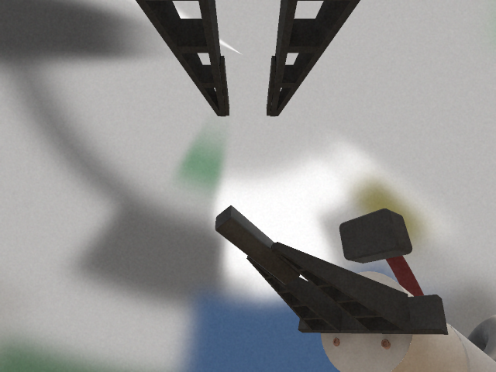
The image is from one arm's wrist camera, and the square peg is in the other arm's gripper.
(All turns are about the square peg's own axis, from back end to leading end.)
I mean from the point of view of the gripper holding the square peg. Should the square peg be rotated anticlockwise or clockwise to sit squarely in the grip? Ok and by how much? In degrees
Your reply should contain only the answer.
28° anticlockwise
